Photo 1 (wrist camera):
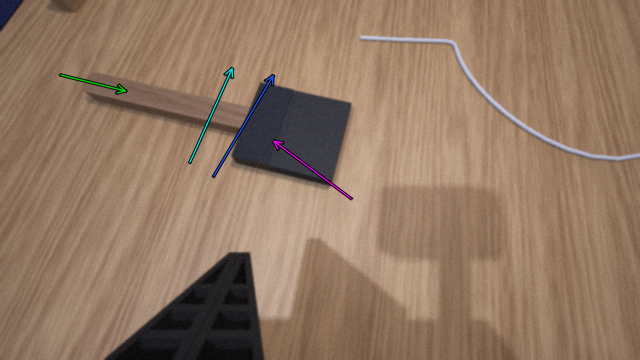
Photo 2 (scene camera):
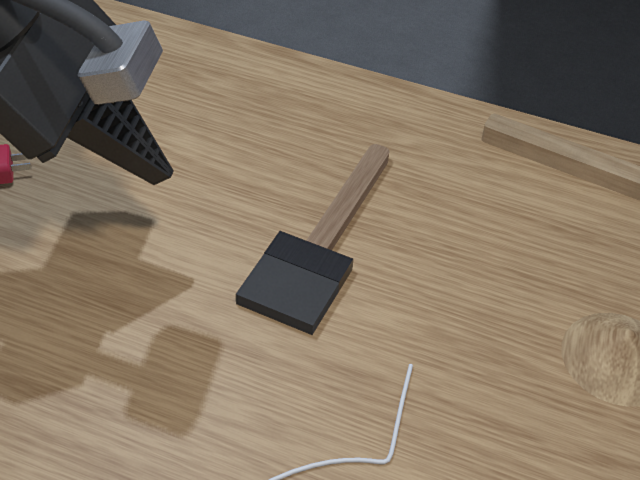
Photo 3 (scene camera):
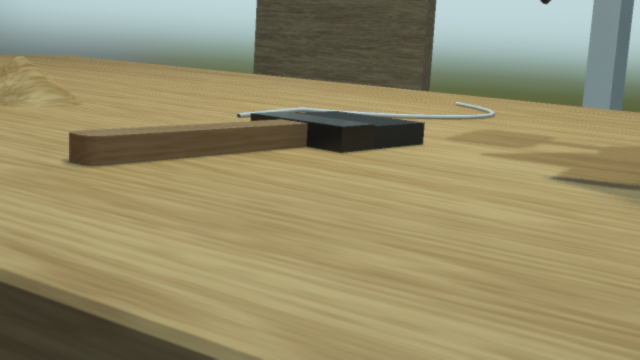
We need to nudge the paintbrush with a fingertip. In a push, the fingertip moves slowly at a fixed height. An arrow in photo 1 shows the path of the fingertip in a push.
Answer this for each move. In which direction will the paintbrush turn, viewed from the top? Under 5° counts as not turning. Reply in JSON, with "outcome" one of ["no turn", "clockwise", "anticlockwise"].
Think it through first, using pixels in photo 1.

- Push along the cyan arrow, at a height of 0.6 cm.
Center of mass: (246, 121)
Path: (189, 162) to (232, 68)
Looking along the push, its line passes 2.8 cm left of the center of mass.
Pushing on the left turns it clockwise.
Answer: {"outcome": "clockwise"}
